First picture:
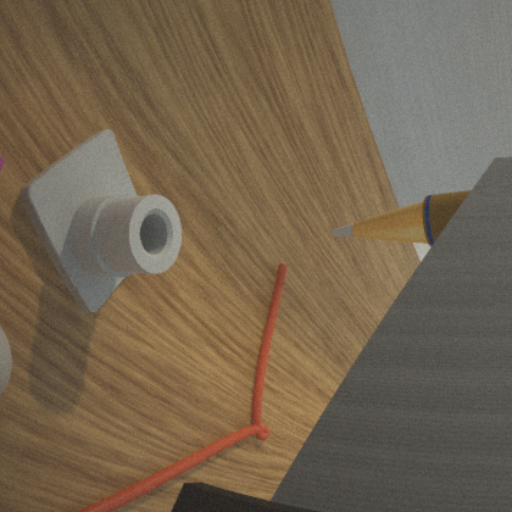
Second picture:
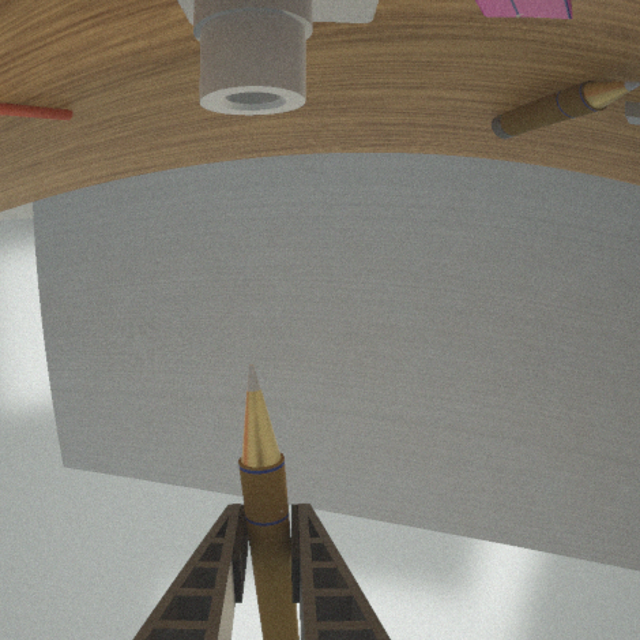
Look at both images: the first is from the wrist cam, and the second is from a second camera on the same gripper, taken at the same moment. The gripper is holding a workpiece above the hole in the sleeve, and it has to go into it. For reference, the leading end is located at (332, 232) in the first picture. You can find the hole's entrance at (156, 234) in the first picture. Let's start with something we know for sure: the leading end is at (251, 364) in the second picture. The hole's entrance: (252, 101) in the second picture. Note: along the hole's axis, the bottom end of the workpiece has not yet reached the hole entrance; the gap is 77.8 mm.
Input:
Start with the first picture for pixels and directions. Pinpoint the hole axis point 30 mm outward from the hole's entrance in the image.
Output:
(212, 231)
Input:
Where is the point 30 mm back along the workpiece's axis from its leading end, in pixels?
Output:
(429, 221)
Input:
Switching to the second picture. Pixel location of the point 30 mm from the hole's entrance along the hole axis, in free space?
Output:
(252, 200)
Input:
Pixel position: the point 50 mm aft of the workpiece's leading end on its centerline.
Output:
(267, 513)
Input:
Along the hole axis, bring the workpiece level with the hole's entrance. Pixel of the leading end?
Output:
(248, 100)
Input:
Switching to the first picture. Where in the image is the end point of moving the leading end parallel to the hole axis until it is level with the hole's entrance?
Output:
(156, 237)
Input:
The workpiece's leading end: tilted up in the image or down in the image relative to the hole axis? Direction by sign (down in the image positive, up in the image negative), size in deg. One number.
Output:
5
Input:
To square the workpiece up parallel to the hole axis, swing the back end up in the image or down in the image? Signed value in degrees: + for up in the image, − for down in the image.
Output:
-5
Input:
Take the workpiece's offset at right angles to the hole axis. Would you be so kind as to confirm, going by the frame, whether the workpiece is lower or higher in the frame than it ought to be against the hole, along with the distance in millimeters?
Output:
Lower, 1.3 mm
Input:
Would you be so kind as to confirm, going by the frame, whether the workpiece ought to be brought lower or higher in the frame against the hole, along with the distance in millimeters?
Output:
Higher, 1.3 mm
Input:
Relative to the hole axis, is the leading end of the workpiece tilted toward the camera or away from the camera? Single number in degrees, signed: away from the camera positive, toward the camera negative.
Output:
0
